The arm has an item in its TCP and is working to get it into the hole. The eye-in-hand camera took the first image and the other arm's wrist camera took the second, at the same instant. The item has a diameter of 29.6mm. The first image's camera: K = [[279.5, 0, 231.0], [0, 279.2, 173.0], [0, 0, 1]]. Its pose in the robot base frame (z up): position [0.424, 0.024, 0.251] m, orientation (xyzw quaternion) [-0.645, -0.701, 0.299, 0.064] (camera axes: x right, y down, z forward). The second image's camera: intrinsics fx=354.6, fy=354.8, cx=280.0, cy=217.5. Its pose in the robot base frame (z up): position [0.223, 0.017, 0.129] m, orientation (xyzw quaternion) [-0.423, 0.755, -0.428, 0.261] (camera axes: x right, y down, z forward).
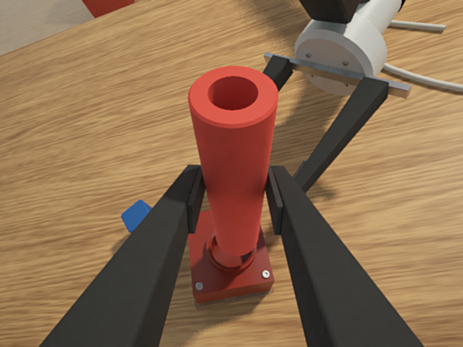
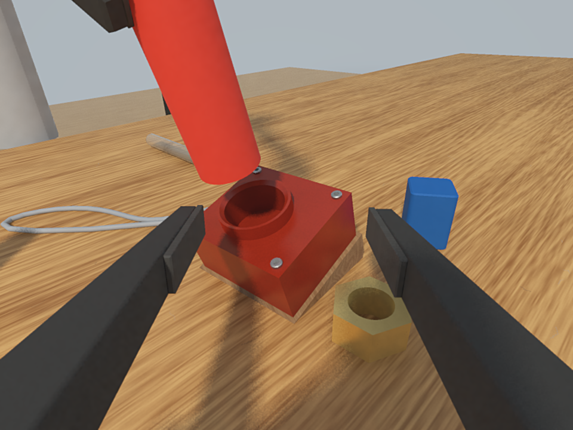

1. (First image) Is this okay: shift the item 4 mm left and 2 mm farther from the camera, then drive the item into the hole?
Yes. It's already straight, so go ahead.
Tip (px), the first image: [236, 234]
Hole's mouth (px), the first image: [231, 245]
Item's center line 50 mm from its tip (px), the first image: [235, 201]
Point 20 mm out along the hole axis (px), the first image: [231, 235]
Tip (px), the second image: [229, 165]
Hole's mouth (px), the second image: [253, 202]
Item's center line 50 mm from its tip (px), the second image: [187, 53]
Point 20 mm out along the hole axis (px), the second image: [241, 170]
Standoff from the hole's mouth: 25 mm
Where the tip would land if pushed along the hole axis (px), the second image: [245, 205]
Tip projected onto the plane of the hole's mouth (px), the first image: [236, 247]

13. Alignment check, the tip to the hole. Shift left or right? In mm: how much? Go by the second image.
Right, 4 mm

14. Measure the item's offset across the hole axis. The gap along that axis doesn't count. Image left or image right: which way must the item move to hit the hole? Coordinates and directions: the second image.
Image right
